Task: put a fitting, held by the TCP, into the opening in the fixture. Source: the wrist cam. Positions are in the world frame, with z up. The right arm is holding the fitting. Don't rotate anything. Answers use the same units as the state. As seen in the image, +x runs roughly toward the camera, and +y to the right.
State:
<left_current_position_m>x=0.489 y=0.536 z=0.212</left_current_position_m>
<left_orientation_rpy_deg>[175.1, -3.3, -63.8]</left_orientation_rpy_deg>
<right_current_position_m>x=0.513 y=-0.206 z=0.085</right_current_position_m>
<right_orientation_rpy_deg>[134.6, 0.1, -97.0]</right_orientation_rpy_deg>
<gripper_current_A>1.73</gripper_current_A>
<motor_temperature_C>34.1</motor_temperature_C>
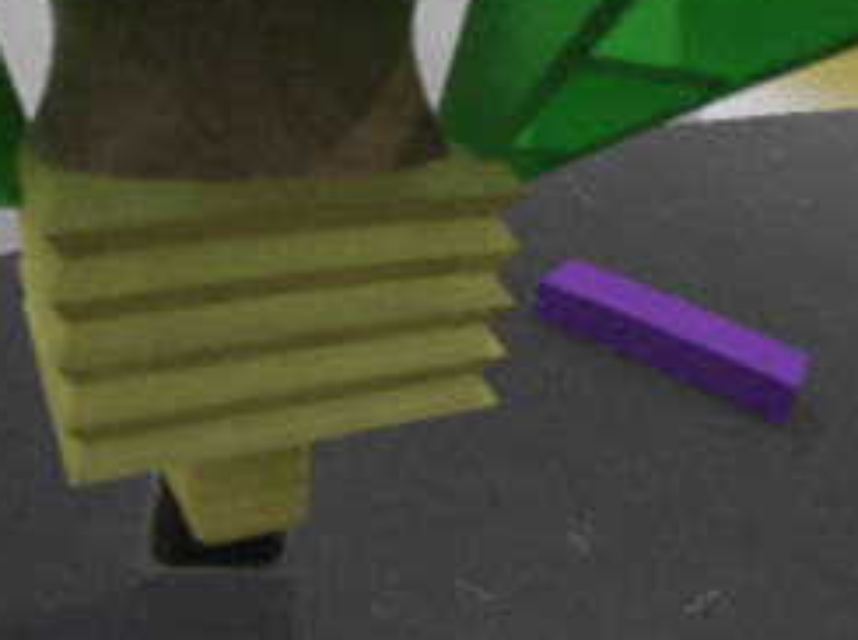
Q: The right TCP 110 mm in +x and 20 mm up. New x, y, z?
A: x=0.623 y=-0.206 z=0.105

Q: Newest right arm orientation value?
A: [134.6, 0.1, -97.0]
